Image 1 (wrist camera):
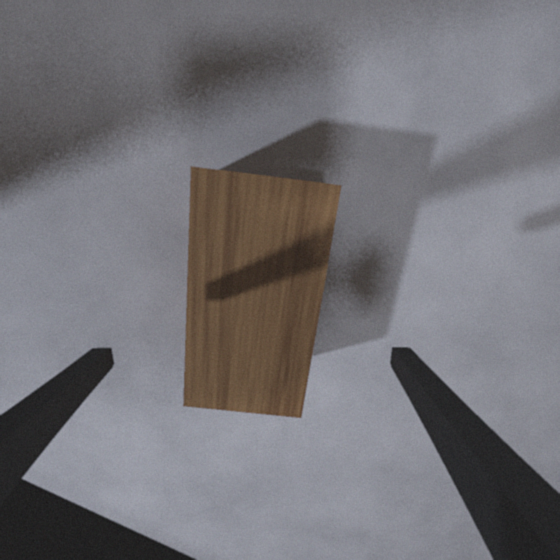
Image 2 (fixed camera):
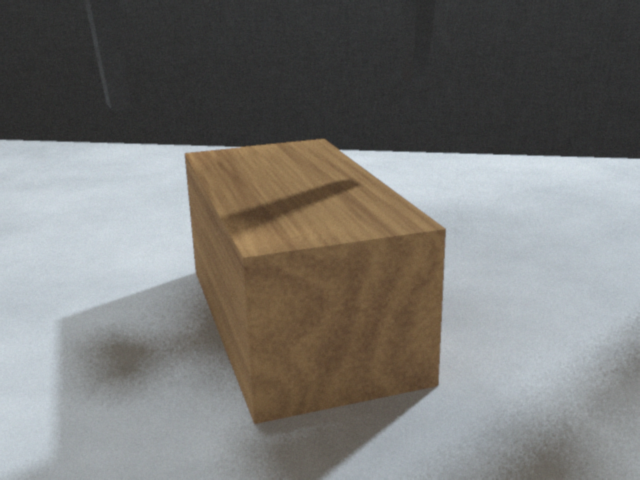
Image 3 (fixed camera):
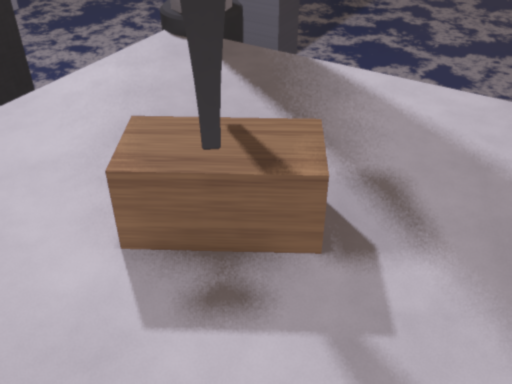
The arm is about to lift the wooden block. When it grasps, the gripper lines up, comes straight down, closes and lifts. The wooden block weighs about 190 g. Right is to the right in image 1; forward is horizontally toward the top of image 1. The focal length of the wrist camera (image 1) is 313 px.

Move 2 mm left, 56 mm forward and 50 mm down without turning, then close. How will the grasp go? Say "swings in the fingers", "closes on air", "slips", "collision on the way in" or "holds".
holds

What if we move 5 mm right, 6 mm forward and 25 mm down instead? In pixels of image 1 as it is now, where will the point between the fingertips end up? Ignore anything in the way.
[268, 309]

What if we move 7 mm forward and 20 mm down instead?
[255, 312]

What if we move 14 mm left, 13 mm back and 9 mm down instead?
[218, 373]
